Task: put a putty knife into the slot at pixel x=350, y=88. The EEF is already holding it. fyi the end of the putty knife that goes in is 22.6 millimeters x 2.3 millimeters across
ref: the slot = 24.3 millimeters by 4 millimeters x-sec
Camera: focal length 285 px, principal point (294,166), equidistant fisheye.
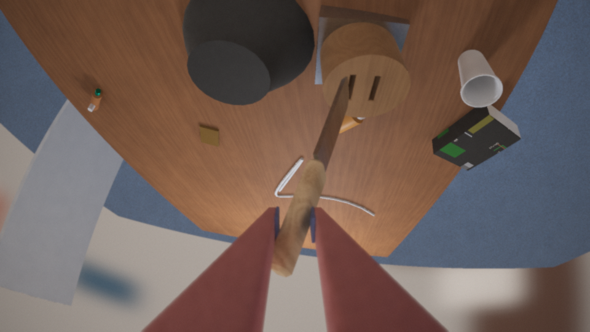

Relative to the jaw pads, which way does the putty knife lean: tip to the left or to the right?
right

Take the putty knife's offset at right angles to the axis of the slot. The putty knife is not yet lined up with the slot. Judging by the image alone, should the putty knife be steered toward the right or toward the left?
Toward the right

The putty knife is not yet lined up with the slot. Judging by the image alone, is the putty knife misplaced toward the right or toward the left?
Toward the left

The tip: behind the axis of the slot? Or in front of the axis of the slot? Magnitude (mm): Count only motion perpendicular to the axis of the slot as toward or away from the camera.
in front, 15.5 mm

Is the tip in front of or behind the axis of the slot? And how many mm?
in front, 15.5 mm

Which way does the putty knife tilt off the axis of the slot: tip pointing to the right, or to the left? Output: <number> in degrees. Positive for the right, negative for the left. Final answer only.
+19

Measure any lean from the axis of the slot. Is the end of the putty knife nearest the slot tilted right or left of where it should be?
right

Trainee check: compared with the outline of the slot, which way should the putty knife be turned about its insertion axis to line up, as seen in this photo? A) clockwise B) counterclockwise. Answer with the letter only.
A

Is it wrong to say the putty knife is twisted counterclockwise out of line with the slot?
No

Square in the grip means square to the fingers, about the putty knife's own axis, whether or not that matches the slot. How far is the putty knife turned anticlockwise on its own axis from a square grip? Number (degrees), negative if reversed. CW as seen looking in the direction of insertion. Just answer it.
+12

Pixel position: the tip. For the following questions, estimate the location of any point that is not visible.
(347,85)

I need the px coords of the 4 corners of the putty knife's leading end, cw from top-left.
(345,76), (347,76), (349,94), (347,94)

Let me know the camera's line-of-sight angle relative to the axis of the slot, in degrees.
46°

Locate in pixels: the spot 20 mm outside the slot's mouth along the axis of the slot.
(354,109)

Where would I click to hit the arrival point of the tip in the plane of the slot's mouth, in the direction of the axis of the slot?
(345,72)

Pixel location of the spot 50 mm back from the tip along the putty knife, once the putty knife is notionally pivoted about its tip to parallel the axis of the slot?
(357,153)
